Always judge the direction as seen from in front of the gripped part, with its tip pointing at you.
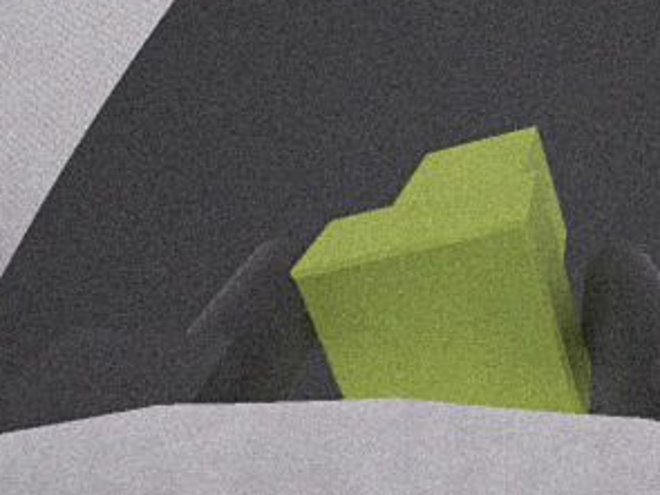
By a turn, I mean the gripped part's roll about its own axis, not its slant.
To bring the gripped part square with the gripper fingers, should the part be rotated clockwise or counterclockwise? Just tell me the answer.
counterclockwise
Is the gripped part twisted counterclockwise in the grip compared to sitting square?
no
